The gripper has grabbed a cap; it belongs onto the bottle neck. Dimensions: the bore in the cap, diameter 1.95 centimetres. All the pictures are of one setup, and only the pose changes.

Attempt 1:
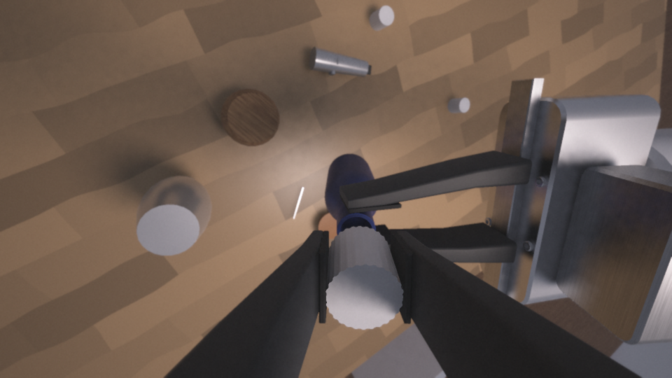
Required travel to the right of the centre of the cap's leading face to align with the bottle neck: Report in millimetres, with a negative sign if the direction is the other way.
0.0
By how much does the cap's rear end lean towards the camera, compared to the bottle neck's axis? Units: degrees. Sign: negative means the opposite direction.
0
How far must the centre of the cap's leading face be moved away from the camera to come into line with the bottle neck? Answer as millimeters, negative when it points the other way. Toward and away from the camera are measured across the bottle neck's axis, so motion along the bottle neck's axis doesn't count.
0.0
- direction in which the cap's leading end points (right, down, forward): [0.01, -0.30, 0.96]

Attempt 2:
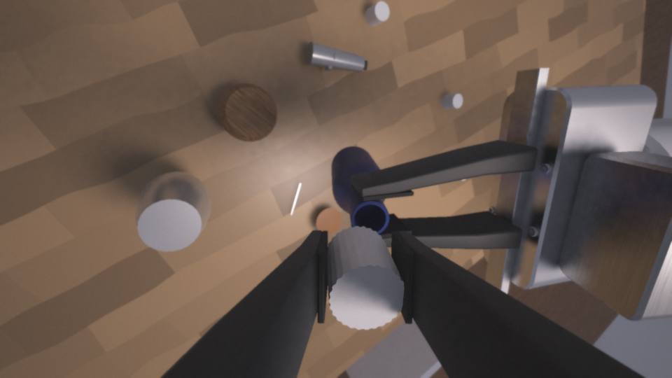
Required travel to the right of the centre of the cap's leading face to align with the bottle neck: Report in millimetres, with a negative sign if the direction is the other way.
9.1
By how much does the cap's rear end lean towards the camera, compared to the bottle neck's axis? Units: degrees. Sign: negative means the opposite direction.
-1
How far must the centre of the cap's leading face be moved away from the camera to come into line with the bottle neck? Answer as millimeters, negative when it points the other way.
-2.4
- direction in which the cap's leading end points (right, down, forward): [-0.08, -0.30, 0.95]

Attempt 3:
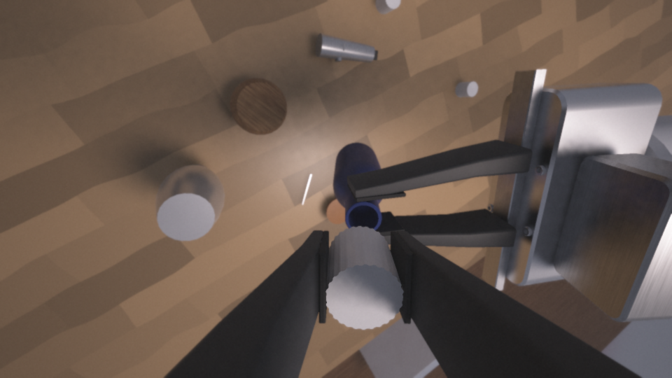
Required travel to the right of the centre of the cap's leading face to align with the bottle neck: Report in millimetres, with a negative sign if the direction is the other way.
3.3
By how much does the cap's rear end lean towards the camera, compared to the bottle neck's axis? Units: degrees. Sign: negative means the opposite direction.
3
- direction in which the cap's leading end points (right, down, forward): [0.01, -0.30, 0.96]

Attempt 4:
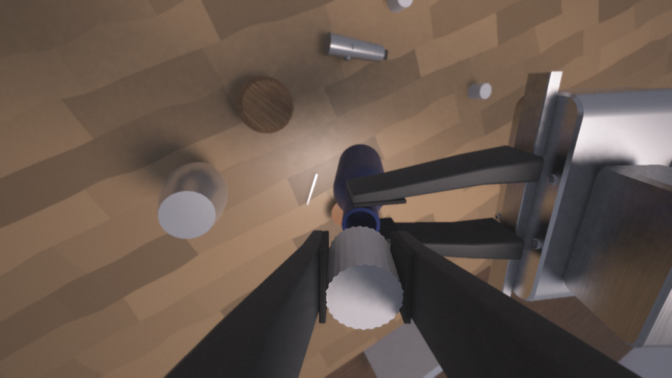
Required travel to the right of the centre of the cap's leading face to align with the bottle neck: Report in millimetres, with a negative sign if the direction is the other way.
0.8
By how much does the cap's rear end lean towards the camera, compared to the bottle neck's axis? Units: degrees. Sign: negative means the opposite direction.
3
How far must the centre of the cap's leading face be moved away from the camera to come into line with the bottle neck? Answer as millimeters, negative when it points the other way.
-0.1
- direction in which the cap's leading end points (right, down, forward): [0.01, -0.30, 0.96]

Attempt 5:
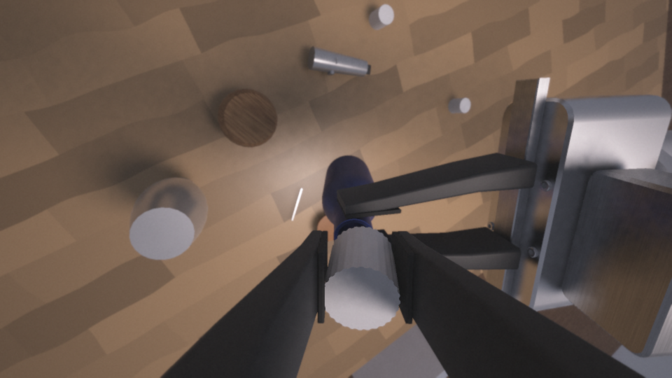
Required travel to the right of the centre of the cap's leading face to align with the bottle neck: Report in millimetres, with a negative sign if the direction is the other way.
-2.4
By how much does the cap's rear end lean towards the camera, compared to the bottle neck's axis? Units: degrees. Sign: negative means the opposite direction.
-1
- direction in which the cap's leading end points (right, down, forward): [0.10, -0.32, 0.94]

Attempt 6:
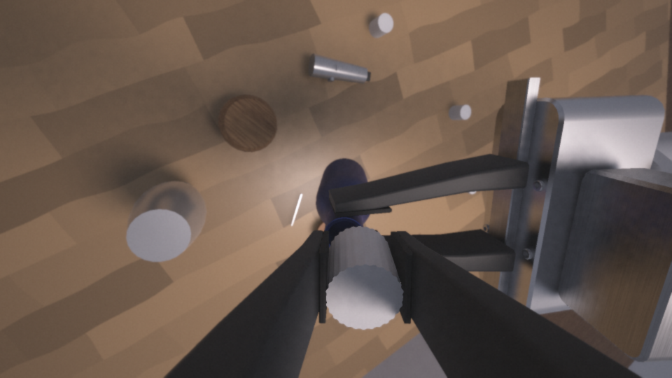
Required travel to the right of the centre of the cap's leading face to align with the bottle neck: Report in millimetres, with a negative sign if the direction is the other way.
-5.7
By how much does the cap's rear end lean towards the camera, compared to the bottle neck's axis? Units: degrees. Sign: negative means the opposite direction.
-2
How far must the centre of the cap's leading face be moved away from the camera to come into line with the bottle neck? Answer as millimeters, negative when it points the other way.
-1.3
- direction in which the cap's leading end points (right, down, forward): [0.01, -0.30, 0.96]

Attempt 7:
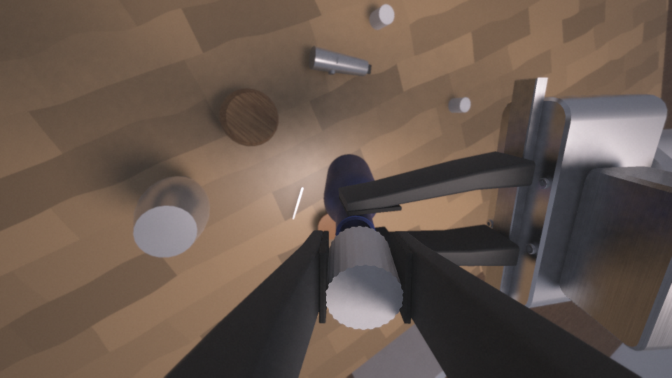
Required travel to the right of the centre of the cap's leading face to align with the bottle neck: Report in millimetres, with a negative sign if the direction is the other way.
-0.5
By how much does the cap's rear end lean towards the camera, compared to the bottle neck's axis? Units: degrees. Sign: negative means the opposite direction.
0
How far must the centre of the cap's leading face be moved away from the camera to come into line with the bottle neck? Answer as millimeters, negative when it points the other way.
-0.1
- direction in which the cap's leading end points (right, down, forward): [0.01, -0.30, 0.95]

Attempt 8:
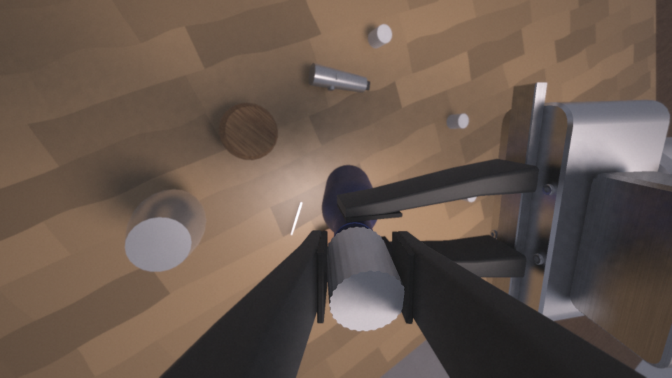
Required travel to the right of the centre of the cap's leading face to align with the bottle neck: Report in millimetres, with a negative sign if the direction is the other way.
0.0
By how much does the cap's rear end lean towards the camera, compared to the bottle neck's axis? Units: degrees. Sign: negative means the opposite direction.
-9
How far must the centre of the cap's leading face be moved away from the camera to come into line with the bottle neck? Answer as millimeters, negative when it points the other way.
0.0
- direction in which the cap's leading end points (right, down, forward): [-0.09, -0.36, 0.93]
